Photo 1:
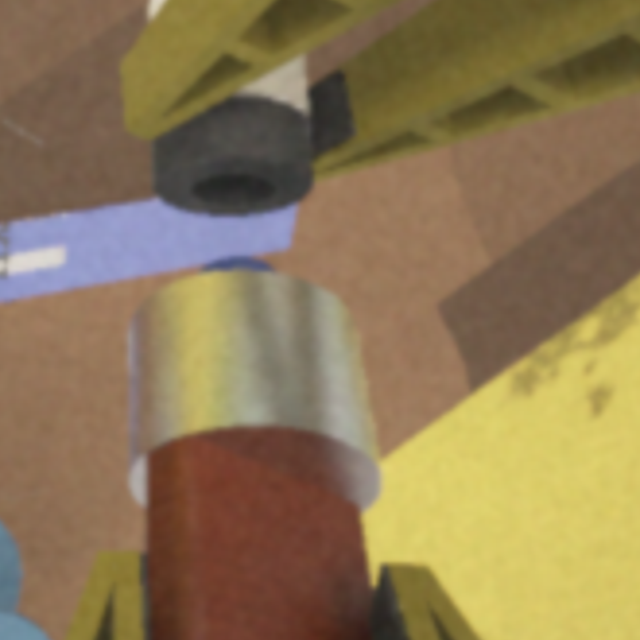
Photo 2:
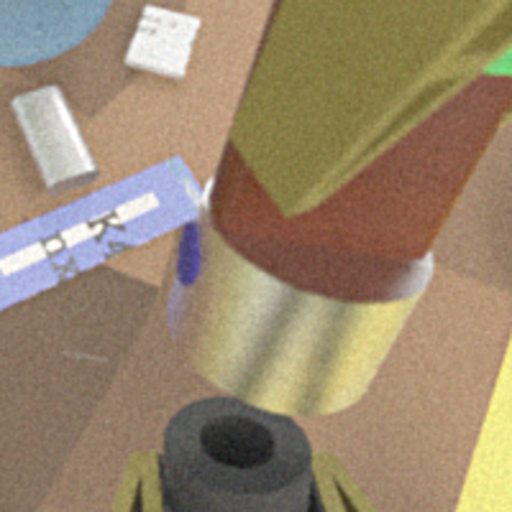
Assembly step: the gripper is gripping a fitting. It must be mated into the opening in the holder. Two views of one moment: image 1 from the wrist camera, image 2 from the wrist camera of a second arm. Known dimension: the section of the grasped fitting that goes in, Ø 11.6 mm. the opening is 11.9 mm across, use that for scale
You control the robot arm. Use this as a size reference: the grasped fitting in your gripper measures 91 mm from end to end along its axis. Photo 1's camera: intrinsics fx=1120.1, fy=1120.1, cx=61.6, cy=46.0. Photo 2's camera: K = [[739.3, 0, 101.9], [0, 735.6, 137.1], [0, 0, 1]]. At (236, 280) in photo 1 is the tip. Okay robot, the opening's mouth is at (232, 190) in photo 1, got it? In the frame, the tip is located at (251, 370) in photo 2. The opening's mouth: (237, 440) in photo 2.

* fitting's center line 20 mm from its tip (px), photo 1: (249, 418)
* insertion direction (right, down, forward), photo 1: [0.03, -0.88, 0.48]
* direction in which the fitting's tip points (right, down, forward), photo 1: [0.04, -0.69, 0.73]
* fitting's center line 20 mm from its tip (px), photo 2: (295, 272)
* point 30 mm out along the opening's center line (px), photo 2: (248, 268)
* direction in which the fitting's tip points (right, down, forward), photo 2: [-0.19, 0.83, 0.52]
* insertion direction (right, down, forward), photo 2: [0.00, 0.95, 0.31]
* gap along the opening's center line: 14 mm
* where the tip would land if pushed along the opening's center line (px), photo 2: (245, 445)
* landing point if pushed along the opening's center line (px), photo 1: (232, 186)

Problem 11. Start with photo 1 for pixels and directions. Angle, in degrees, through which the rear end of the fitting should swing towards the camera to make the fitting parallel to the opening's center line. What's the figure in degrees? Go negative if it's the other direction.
-18

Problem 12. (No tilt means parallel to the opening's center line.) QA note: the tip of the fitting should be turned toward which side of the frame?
Right

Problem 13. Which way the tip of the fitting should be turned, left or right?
It should be turned to the right.

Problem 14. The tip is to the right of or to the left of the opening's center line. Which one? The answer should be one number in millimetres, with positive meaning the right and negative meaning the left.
0

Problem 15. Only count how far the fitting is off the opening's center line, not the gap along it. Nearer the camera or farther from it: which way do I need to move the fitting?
Farther from it.

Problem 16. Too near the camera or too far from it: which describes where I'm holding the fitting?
Too near the camera.

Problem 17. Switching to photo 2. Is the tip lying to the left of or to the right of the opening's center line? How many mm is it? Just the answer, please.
1 mm right
